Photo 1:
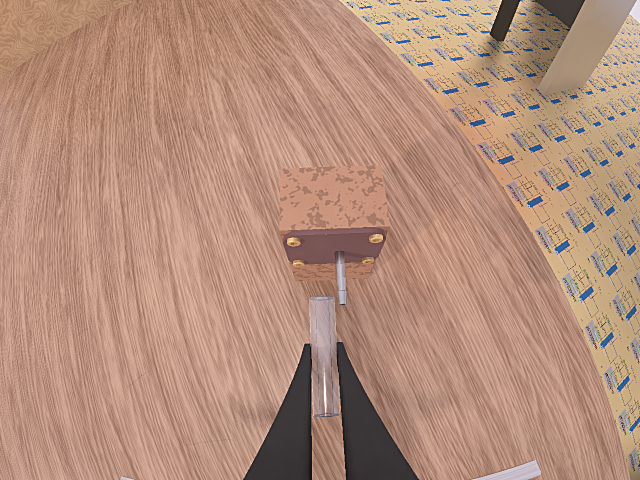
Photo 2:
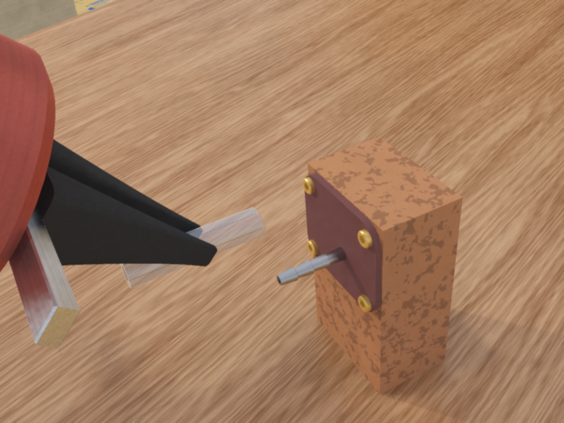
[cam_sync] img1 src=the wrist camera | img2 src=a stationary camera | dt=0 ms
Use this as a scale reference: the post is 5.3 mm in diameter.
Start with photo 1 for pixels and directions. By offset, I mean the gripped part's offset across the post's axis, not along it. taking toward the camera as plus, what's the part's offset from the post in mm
+21.9 mm
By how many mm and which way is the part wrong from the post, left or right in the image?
9.3 mm left
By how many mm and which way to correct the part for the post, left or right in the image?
9.3 mm right
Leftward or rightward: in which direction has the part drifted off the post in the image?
Leftward
